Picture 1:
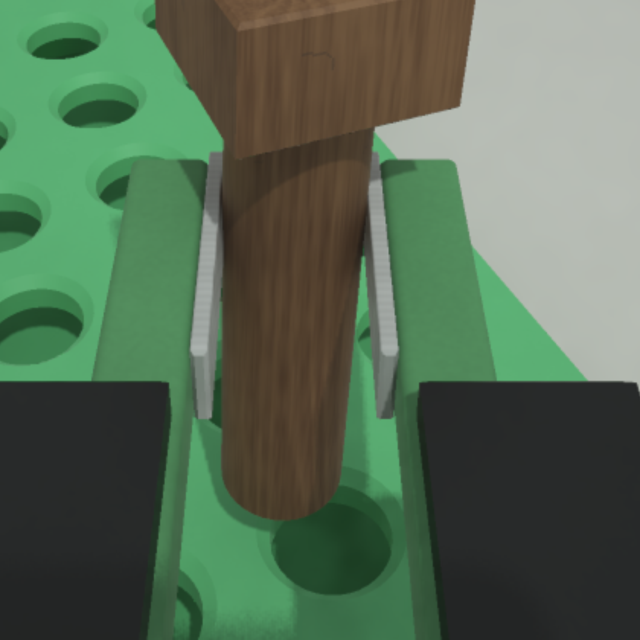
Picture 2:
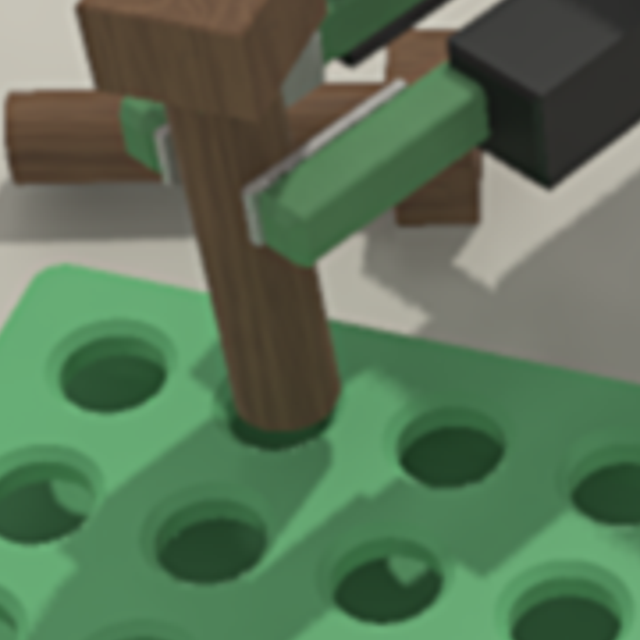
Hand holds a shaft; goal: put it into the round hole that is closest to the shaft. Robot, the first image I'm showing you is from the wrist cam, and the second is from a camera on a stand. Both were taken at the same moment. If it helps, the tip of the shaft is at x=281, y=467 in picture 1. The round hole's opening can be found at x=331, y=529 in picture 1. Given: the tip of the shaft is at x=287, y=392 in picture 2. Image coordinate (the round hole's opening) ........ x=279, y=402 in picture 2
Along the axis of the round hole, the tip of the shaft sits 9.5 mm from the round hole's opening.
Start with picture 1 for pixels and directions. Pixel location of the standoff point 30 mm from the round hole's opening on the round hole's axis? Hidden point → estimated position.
x=335, y=384
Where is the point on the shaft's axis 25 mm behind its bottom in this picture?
x=287, y=341
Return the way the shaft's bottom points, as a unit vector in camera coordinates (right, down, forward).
[-0.04, 0.83, 0.55]
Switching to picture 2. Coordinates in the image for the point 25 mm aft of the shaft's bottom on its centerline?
x=261, y=273
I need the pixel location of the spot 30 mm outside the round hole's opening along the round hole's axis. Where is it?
x=253, y=265
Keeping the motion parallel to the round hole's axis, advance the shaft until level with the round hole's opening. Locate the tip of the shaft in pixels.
x=295, y=434
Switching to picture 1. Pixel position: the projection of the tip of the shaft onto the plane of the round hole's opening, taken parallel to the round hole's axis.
x=281, y=509
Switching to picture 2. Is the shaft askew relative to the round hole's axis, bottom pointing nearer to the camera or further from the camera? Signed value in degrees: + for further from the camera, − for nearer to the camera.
-2
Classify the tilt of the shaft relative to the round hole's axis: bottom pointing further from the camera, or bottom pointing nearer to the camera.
nearer
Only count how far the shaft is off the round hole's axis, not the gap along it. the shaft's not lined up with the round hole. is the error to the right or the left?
to the right
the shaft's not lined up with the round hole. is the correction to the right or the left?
to the left
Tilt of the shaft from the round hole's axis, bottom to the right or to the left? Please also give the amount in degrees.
1° right
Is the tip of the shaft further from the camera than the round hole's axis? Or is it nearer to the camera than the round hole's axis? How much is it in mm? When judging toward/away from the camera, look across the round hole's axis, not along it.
7.5 mm nearer
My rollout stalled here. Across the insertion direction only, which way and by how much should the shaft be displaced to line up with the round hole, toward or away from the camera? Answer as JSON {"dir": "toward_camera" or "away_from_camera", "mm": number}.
{"dir": "away_from_camera", "mm": 7.5}
